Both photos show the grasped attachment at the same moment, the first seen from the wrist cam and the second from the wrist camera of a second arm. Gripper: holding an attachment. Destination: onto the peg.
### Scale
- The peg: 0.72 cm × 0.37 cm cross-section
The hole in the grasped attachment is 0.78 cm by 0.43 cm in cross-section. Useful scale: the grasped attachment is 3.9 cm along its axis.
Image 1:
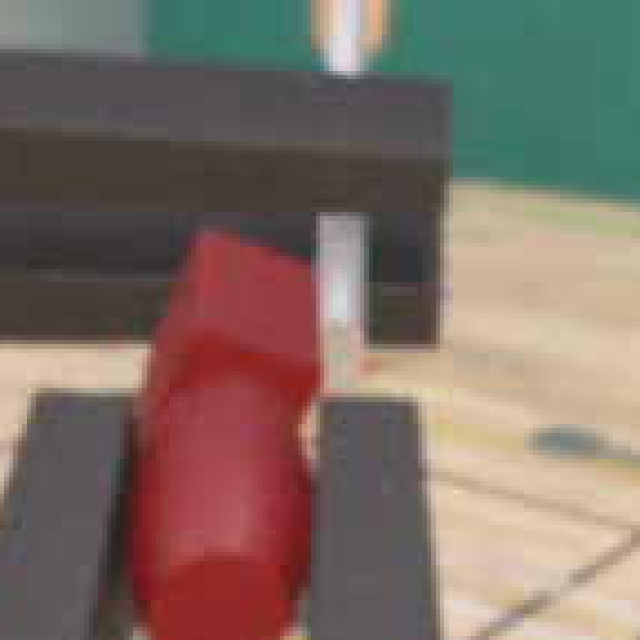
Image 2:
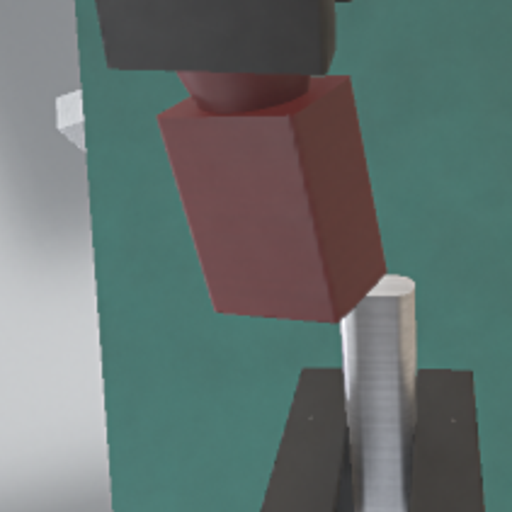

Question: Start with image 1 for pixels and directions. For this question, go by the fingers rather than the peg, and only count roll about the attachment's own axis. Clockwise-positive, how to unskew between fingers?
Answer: -22.0°

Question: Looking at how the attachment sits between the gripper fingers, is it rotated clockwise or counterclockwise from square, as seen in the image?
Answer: Clockwise

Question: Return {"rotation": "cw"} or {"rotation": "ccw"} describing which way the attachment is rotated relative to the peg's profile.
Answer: {"rotation": "cw"}

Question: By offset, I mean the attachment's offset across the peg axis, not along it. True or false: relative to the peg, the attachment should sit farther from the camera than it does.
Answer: True

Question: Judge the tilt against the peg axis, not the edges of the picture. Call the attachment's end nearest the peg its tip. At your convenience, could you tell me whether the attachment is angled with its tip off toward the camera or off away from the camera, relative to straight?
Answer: Away

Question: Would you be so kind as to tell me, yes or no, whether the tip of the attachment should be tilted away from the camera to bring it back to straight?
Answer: No

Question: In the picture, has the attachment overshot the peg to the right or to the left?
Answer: It has overshot to the left.

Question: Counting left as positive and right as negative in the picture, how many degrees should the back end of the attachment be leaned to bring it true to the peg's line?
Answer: 2.4°

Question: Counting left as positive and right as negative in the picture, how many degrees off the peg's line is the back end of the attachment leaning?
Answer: -2.4°
